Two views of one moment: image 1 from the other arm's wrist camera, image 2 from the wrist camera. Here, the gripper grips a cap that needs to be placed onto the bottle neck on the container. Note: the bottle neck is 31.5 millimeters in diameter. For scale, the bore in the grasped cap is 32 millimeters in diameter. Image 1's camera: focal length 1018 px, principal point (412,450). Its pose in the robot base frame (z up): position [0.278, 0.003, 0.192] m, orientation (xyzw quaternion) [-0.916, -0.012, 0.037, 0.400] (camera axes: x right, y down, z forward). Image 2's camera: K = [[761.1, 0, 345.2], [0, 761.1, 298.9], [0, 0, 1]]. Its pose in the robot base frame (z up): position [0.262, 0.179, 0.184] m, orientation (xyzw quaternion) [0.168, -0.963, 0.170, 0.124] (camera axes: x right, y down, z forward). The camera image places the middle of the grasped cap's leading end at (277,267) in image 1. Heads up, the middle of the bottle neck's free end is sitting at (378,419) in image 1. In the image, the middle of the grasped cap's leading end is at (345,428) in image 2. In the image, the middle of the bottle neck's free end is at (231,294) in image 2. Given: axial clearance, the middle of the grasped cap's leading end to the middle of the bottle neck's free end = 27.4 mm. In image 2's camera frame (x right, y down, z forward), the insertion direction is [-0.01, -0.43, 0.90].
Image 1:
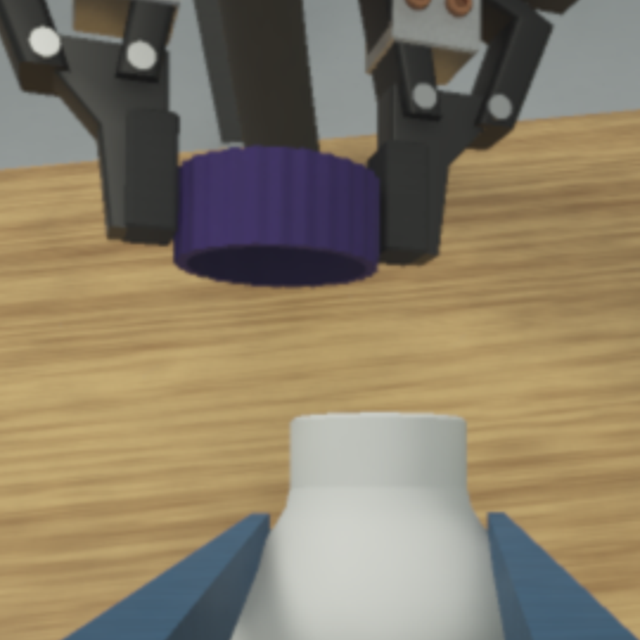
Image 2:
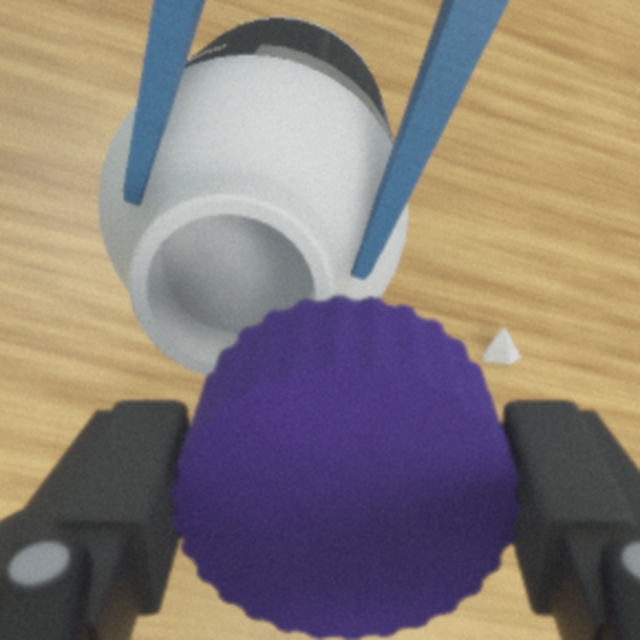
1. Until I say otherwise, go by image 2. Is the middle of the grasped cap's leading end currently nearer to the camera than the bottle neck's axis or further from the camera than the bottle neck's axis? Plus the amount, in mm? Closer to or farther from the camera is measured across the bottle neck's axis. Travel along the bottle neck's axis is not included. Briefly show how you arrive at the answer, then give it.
Image 2: leading end at (345,428), bottle neck at (231,294)
Image 1: leading end at (277,267), bottle neck at (378,419)
Let g be the gap along the axis, d the offset away from image 2's camera, and s the offset to the right in image 2
s ≈ 17.9 mm
In image 2 it looks 11.9 mm out along the axis: 0.44 g + 0.89 d - 0.16 s = 11.9
In image 1 it looks 27.3 mm out along the axis: 1.0 g - 0.07 d + 0.01 s = 27.3
Solving: g = 27.3 mm, d = 3.1 mm
Answer: Further, 3.1 mm

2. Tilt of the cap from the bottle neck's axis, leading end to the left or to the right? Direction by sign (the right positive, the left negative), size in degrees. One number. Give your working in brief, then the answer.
Leading end at (345,428)
10 mm back along its center line: (345,479)
If it were straight, that would be at (346,480)
The difference has a component of 0.9 px to the left
At about 8.9 px/mm, that's 0.9 / 8.9 = 0.1 mm
Its tail end leans asin(0.1 / 10) = 1° that way, so its leading end points to the right
Answer: +1
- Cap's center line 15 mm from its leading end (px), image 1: (278,185)
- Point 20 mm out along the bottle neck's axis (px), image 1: (378,308)
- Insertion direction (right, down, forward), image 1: [0.00, 1.00, -0.04]
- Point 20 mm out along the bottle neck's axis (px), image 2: (211,359)
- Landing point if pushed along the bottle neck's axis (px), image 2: (344,326)
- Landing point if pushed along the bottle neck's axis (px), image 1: (277,419)
